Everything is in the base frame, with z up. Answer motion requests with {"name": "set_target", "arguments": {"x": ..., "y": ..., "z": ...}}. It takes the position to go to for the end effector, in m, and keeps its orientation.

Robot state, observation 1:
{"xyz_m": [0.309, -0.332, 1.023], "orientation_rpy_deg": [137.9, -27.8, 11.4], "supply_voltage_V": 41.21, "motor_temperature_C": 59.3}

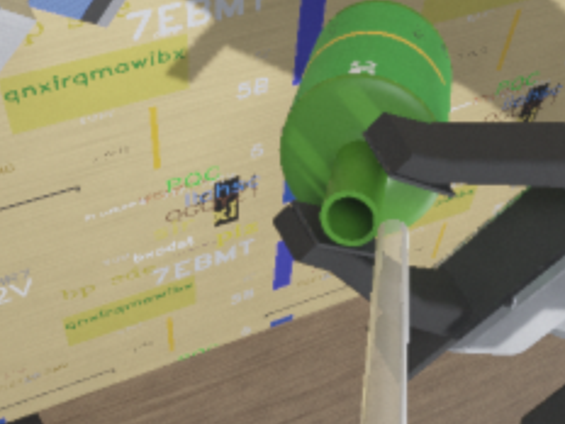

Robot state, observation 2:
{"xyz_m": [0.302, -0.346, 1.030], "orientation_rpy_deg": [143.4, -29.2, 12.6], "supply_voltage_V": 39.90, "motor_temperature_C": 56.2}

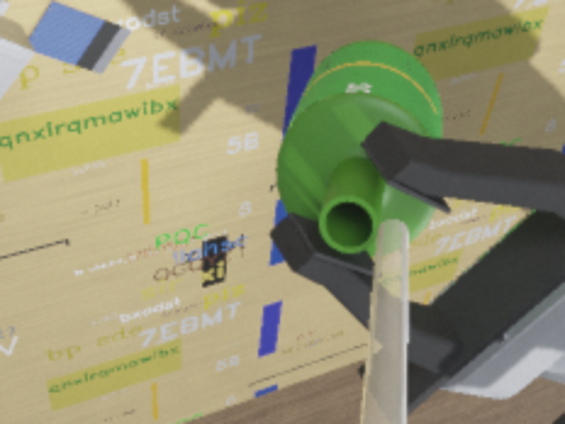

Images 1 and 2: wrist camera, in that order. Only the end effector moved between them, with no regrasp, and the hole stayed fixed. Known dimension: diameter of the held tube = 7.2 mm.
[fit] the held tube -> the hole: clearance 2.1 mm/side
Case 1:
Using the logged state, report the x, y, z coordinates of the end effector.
[0.302, -0.346, 1.030]
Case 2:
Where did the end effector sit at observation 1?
[0.309, -0.332, 1.023]
